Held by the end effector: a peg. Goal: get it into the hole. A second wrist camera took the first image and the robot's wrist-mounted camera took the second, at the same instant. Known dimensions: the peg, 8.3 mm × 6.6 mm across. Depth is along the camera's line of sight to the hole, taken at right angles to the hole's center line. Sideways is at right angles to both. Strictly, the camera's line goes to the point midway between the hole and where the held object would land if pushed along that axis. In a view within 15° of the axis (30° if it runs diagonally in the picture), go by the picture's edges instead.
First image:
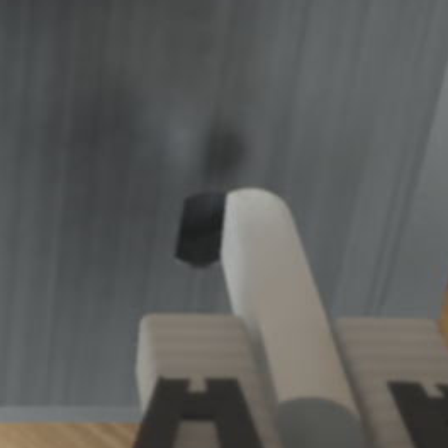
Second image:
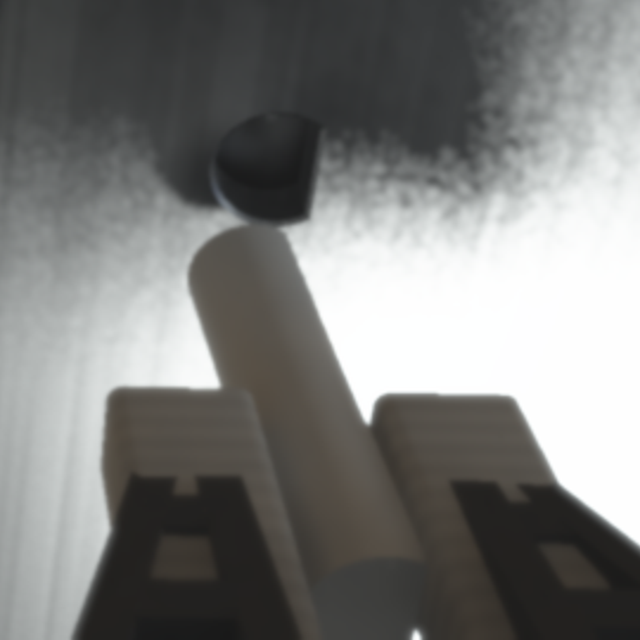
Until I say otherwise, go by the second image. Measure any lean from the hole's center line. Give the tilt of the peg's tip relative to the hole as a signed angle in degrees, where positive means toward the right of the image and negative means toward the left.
-7°

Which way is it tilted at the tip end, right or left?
left

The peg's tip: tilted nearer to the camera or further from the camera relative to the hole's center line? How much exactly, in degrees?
5° nearer

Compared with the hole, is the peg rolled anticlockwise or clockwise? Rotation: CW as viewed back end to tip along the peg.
Anticlockwise

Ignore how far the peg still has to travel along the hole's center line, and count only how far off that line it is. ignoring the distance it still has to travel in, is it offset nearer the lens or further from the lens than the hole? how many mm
further from the lens, 4.1 mm

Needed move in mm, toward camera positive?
4.1 mm

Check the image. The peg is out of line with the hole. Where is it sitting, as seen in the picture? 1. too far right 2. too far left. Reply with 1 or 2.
2
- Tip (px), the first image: x=248, y=226
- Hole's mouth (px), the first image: x=205, y=231
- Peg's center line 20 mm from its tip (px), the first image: x=281, y=348
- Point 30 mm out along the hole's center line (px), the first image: x=291, y=432
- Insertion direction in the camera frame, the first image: [-0.06, -0.45, 0.89]
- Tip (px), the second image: x=246, y=274
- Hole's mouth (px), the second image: x=276, y=170
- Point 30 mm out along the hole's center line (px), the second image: x=331, y=425
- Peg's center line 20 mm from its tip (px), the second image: x=319, y=467
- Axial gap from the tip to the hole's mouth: 6.6 mm
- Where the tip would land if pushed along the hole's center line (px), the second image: x=238, y=226
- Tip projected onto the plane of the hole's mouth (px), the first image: x=231, y=191

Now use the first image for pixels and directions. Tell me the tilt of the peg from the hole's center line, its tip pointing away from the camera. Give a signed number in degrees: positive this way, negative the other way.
6

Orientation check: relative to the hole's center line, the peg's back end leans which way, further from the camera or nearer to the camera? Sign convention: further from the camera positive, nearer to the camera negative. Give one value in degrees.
-6
